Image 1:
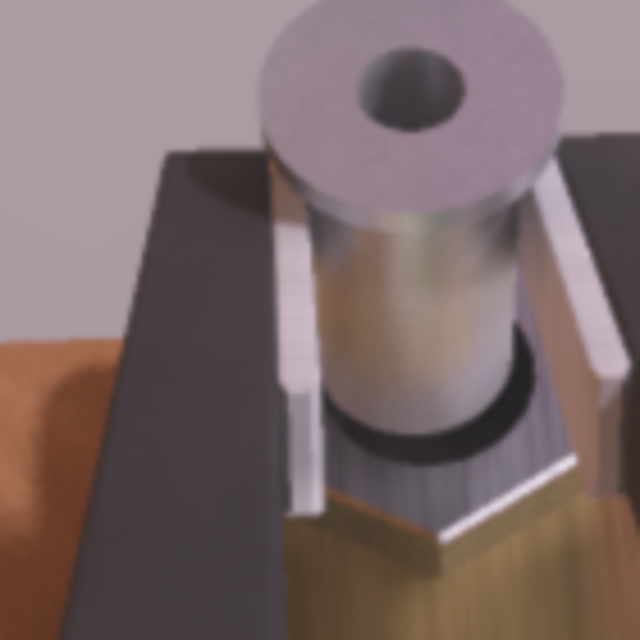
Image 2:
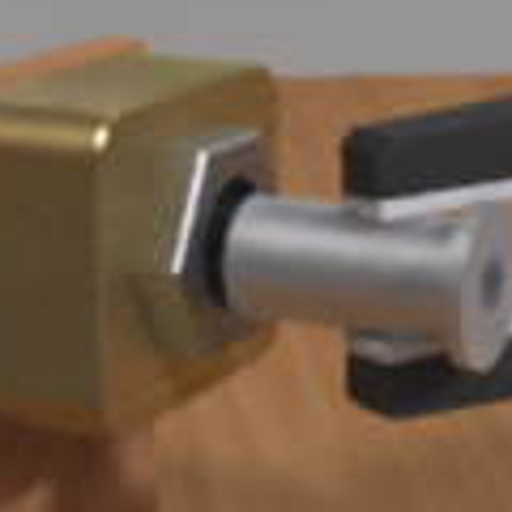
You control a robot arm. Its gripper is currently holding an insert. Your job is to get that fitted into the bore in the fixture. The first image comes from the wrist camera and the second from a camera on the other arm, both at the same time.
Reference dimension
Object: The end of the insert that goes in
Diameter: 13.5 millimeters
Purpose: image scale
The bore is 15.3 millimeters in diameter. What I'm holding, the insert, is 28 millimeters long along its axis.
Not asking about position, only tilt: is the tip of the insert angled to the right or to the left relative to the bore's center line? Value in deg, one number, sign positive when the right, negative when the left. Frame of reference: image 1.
0
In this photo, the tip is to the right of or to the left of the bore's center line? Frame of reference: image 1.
left
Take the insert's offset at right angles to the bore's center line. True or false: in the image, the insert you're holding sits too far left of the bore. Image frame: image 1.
True
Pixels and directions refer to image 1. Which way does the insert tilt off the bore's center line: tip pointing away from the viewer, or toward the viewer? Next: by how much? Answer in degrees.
0°
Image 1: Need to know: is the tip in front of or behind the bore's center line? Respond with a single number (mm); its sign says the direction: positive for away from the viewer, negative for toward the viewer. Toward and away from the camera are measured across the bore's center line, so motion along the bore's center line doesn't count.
0
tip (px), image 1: (413, 351)
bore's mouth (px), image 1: (426, 372)
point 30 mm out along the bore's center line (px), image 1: (426, 100)
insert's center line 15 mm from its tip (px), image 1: (412, 223)
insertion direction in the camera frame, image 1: [0.05, 0.73, 0.68]
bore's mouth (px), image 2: (235, 245)
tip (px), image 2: (252, 255)
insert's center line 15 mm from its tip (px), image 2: (376, 271)
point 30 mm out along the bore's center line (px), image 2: (487, 276)
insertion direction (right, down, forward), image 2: [-0.92, -0.15, 0.35]
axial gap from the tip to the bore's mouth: 2 mm
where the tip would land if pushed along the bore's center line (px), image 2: (233, 253)
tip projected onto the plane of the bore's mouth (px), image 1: (413, 369)
